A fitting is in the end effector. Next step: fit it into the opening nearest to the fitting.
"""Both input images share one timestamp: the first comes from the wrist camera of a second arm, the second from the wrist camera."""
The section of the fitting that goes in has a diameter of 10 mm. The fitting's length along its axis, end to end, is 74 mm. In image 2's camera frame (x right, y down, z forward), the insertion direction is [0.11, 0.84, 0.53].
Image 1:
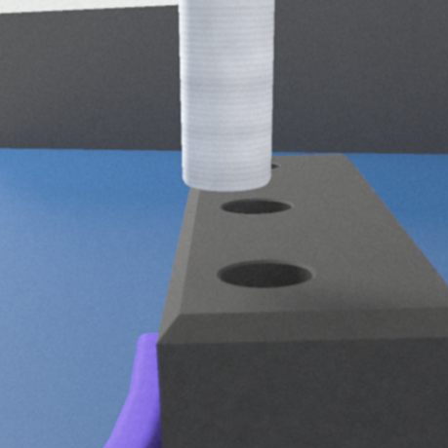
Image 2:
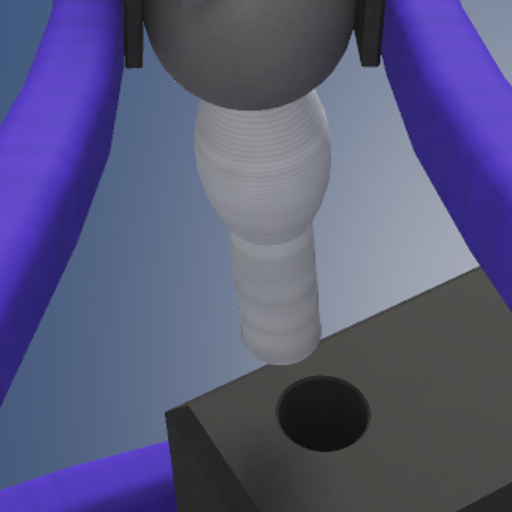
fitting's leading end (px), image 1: (226, 181)
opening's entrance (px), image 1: (266, 273)
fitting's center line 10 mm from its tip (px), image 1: (226, 90)
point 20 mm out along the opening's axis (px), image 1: (264, 103)
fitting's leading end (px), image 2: (281, 334)
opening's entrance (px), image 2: (322, 412)
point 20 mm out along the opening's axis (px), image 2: (318, 302)
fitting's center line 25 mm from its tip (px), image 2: (267, 191)
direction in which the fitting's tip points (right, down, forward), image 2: [0.14, 0.82, 0.56]
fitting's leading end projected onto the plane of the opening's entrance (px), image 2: (285, 398)
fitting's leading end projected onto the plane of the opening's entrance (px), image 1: (229, 281)
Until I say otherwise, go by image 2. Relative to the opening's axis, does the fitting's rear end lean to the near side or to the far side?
near side
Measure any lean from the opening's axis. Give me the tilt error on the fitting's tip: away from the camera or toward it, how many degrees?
Away from the camera, 2.5°
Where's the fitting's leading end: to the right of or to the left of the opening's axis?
left
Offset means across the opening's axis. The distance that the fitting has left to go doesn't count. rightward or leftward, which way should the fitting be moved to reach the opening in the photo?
rightward
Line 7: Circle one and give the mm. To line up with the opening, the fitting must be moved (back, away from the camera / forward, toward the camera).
Forward, toward the camera, 2.4 mm
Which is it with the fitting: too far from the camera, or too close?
Too far from the camera, 2.4 mm.
